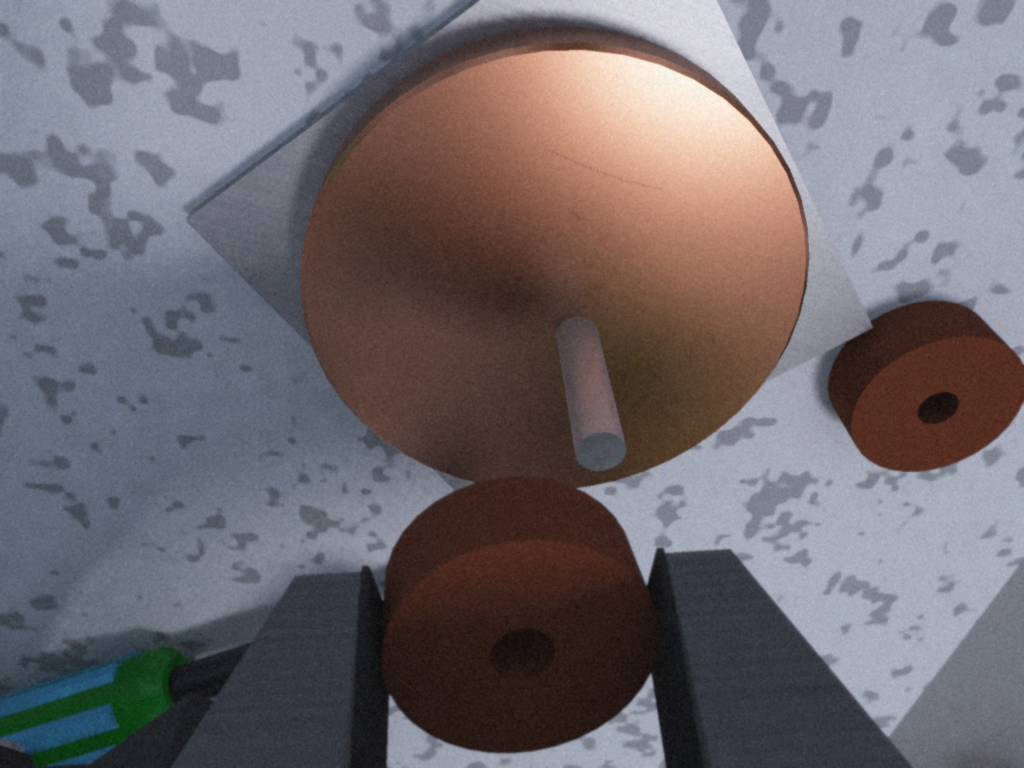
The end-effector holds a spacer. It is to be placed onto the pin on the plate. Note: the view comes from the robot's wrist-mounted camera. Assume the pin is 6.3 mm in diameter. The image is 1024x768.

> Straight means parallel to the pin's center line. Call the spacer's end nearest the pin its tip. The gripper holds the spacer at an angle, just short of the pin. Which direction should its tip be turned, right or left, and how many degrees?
Right, 5 degrees
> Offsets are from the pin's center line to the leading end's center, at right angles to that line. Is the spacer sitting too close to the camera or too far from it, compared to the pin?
Too far
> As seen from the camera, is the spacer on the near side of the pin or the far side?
far
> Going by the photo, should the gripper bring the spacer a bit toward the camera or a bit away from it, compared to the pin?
A bit toward the camera, 6 mm.
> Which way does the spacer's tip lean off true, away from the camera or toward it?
Away
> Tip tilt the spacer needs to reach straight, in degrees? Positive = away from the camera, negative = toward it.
-10°
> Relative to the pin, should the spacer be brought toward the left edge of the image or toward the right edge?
It should be brought toward the right edge.
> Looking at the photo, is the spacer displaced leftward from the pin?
Yes
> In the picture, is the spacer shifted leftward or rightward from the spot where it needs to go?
It's shifted leftward.
